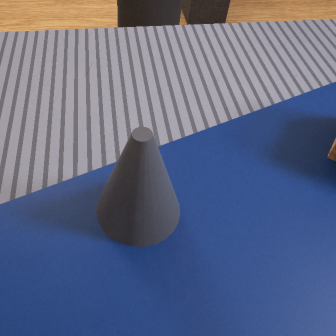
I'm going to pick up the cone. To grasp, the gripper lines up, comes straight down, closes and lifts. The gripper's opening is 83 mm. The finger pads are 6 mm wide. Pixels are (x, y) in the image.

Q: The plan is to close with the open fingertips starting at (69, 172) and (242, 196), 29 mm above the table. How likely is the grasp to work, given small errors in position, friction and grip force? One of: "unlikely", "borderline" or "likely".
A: likely
